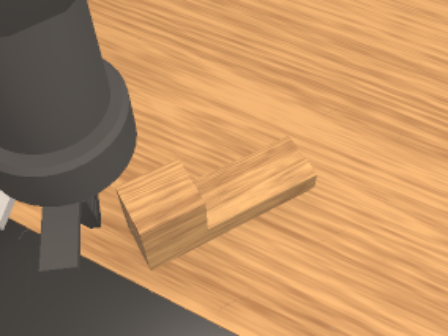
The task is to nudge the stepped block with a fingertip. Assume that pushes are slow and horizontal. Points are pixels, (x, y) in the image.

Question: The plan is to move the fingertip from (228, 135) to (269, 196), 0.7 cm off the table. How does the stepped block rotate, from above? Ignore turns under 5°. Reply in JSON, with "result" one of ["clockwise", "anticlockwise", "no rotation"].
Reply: {"result": "clockwise"}
